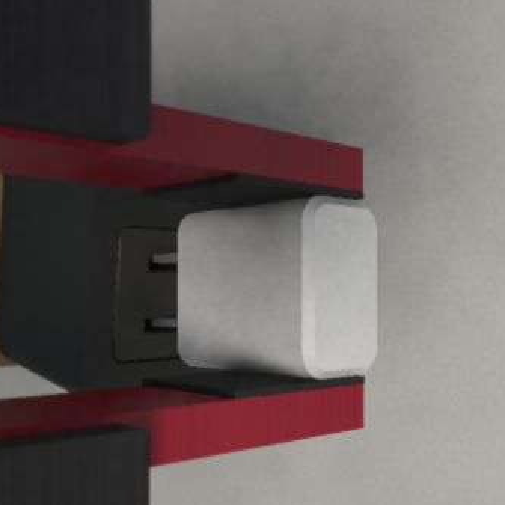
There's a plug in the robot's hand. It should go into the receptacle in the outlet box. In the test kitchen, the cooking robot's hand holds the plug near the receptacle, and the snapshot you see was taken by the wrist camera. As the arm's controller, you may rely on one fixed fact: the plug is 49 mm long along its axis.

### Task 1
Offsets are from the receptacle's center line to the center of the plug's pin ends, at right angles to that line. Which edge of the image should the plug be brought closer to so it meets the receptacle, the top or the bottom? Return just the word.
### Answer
bottom

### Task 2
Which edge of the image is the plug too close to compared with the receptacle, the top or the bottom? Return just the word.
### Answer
top

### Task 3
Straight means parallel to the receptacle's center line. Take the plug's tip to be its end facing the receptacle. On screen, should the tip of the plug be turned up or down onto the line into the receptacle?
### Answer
up

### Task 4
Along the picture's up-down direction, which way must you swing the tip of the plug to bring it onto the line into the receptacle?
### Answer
Upward

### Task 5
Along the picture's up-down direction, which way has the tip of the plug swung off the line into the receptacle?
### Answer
Downward

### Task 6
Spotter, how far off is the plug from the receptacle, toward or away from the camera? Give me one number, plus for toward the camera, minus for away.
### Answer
+2 mm
